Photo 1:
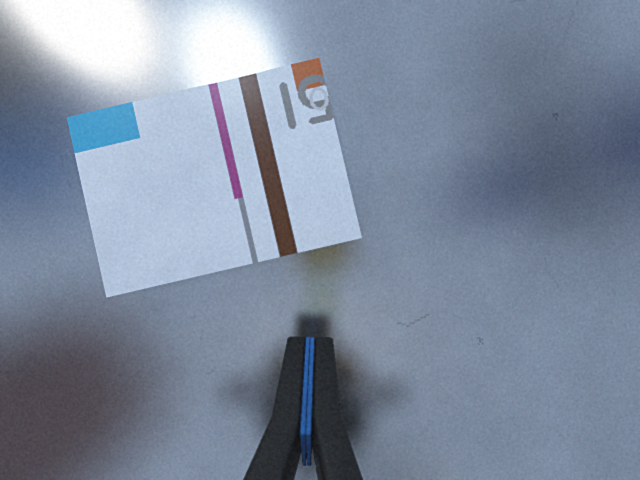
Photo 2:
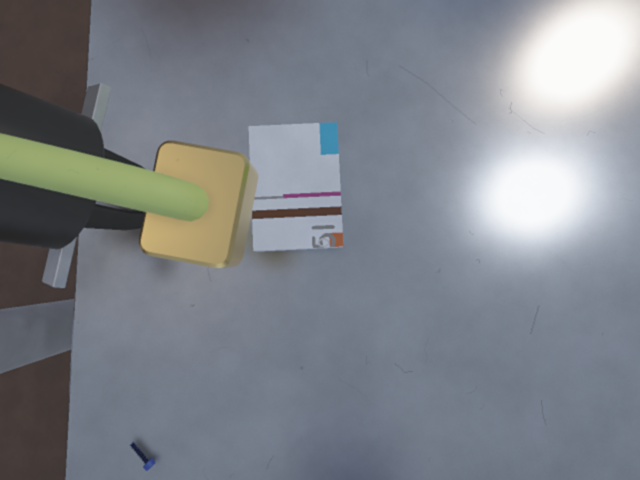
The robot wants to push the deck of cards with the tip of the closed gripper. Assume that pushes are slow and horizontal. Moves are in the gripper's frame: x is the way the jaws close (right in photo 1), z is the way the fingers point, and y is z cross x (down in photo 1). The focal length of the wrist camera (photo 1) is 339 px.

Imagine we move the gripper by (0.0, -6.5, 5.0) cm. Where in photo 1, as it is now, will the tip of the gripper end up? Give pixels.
(313, 114)

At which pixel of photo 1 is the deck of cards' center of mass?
(221, 182)

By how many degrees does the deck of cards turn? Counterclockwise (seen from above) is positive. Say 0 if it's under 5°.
47
